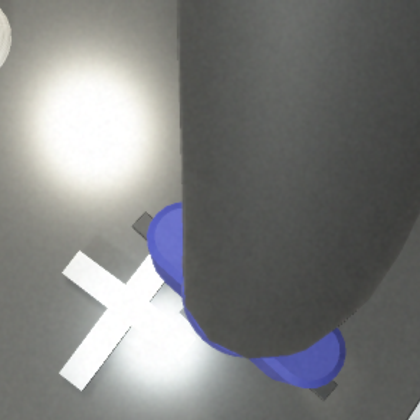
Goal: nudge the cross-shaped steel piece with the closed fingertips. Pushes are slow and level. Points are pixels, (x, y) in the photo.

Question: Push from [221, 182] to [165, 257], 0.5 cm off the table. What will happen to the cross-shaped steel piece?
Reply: It slides along with almost no turn.
